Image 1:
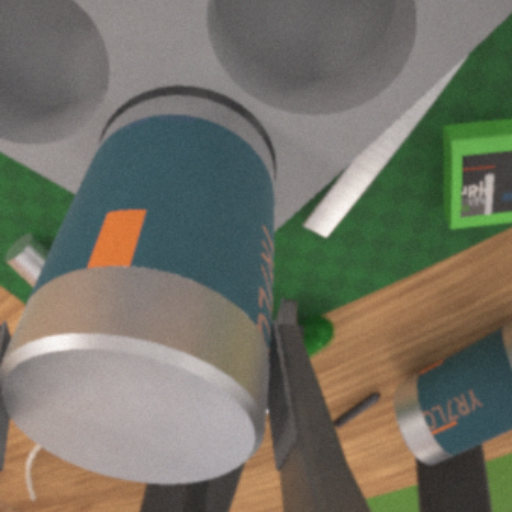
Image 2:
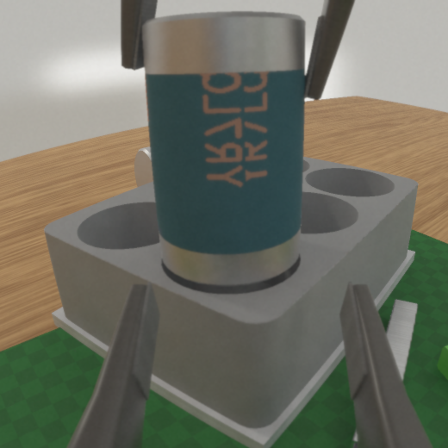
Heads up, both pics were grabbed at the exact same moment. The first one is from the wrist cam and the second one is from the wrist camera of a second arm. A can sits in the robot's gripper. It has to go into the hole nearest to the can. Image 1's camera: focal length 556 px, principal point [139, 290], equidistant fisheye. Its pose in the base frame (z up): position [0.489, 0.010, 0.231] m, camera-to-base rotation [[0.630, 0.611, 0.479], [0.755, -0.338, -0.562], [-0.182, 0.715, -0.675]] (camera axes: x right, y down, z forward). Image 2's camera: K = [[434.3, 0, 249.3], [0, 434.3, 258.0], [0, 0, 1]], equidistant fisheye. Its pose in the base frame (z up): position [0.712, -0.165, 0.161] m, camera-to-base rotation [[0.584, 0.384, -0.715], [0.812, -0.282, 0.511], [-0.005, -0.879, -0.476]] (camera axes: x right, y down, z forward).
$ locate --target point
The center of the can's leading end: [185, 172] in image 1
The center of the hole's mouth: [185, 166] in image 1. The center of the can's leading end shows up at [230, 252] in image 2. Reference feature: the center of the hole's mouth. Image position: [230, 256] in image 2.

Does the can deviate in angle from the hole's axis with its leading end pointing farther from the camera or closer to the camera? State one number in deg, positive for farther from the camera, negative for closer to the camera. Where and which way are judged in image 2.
0
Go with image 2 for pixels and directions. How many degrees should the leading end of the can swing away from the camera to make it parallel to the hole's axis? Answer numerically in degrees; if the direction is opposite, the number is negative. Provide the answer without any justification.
0
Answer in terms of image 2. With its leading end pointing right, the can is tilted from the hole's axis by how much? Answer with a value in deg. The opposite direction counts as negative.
0
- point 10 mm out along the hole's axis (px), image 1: [182, 182]
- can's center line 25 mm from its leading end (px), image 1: [175, 216]
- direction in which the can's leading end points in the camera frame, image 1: [0.19, -0.71, 0.67]
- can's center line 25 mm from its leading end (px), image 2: [228, 200]
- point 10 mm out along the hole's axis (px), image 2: [230, 236]
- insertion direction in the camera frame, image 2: [0.01, 0.88, 0.48]
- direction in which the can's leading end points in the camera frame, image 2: [0.01, 0.88, 0.48]
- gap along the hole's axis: 2 mm
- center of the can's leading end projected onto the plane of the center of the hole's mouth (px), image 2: [230, 257]
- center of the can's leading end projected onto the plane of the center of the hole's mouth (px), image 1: [186, 168]
